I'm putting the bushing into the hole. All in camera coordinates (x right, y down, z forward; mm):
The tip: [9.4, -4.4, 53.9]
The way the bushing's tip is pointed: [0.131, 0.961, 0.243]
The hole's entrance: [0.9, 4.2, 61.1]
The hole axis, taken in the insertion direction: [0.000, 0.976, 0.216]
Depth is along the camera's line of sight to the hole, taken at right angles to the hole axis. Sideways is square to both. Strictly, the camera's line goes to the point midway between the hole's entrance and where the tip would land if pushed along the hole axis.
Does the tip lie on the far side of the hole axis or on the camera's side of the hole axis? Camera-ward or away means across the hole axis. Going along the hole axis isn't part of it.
camera's side
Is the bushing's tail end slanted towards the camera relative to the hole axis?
yes
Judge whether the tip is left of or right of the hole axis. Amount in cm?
0.9 cm right
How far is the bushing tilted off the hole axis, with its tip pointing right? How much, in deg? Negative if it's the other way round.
7
